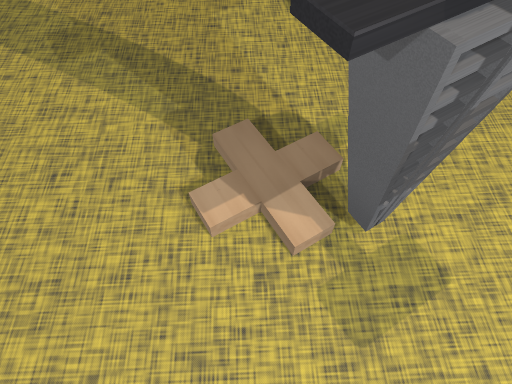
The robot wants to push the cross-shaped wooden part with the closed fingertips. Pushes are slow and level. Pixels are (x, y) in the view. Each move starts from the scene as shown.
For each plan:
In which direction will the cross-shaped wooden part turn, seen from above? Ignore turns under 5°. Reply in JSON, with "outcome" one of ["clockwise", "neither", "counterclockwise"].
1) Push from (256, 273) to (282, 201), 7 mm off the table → {"outcome": "counterclockwise"}
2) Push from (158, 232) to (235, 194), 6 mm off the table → {"outcome": "neither"}
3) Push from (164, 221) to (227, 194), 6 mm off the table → {"outcome": "neither"}
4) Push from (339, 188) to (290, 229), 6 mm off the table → {"outcome": "clockwise"}
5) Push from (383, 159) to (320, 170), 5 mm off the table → {"outcome": "neither"}
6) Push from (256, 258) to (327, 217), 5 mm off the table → {"outcome": "counterclockwise"}
